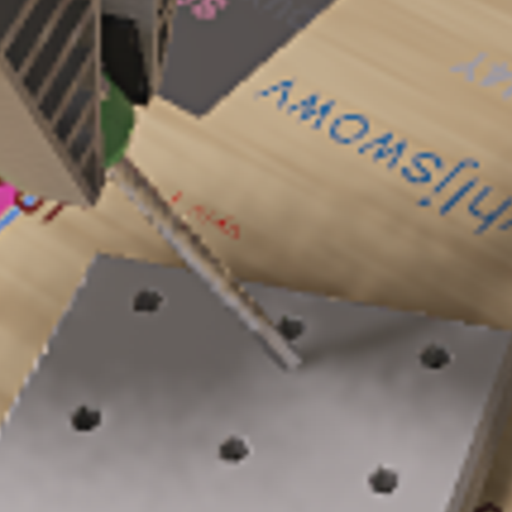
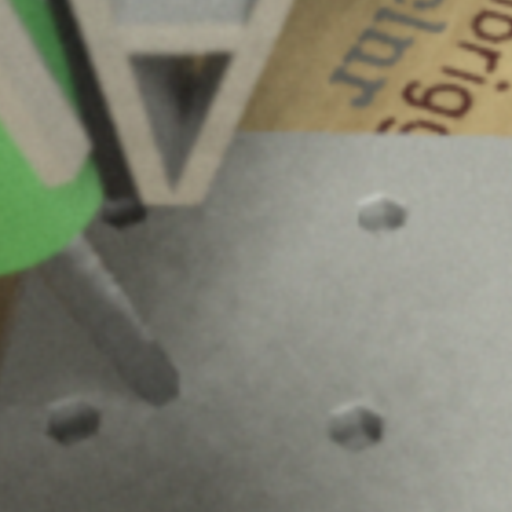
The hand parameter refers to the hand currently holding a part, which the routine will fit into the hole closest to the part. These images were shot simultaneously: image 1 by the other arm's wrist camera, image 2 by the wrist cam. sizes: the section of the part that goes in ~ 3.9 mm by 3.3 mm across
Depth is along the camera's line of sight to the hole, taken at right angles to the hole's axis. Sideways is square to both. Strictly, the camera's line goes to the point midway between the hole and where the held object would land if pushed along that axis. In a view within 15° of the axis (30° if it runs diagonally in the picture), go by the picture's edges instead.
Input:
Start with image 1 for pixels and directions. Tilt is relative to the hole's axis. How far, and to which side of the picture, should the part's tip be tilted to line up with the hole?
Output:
21° to the left

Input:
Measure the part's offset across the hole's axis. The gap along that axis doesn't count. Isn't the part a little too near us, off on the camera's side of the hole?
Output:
Yes

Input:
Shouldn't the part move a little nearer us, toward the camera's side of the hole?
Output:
No

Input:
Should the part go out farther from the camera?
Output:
Yes

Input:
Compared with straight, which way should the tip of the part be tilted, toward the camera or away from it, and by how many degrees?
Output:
Away from the camera, 11°
